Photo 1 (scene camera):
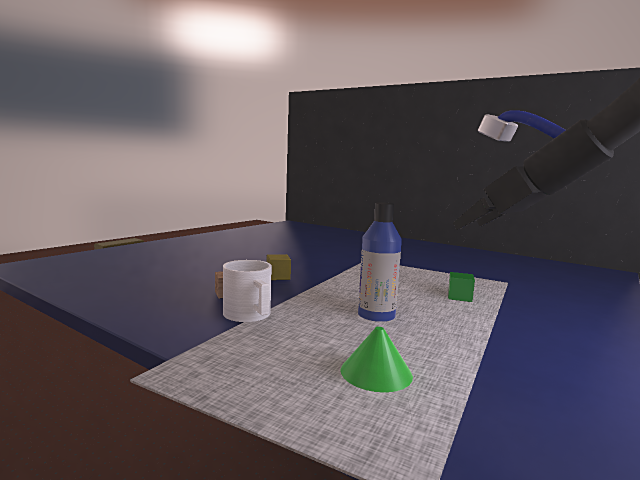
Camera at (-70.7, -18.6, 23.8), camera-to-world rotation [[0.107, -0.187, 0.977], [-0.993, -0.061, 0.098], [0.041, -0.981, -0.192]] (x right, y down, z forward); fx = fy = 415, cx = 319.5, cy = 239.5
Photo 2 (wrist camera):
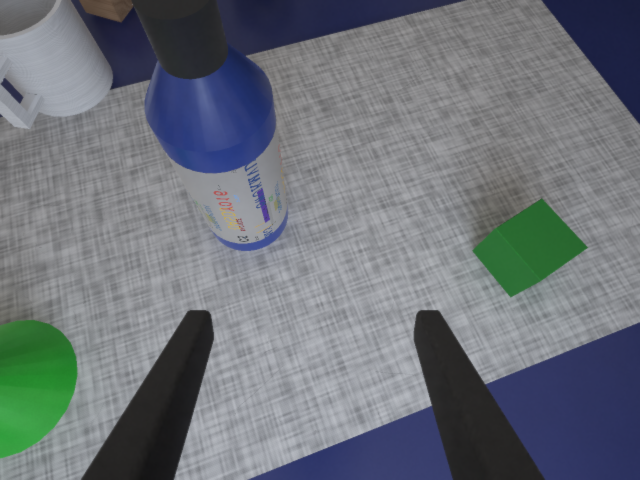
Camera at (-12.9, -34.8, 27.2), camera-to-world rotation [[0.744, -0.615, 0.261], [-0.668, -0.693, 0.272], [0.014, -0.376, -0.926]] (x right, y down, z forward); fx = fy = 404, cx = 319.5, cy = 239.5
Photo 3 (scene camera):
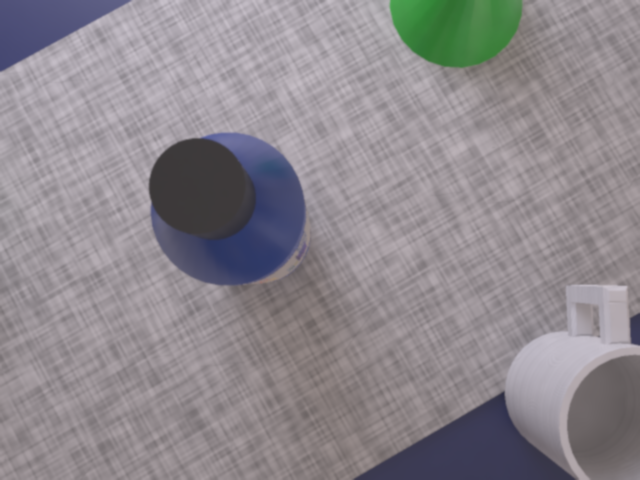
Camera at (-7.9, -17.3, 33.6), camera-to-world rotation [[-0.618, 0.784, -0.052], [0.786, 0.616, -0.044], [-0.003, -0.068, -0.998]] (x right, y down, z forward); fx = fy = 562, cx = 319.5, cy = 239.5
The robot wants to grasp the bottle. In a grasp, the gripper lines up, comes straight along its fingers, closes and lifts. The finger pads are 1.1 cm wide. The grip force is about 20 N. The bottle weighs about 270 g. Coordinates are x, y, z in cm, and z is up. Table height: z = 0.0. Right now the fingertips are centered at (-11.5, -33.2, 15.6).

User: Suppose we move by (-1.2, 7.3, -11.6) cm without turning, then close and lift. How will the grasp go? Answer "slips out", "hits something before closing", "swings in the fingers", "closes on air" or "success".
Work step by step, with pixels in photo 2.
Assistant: Open fingertips: (168, 281) and (265, 281)
Their height above the table: 3.9 cm
Way in: clear.
Between the pads: nothing. They close 4.0 cm short of it.
Answer: closes on air
